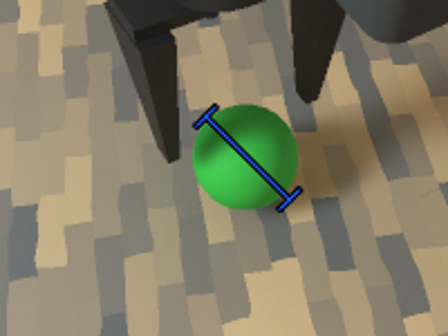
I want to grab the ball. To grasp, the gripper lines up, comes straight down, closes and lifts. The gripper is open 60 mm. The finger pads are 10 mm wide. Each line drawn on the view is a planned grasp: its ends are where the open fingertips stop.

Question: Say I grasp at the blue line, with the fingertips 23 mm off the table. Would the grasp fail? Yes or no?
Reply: No
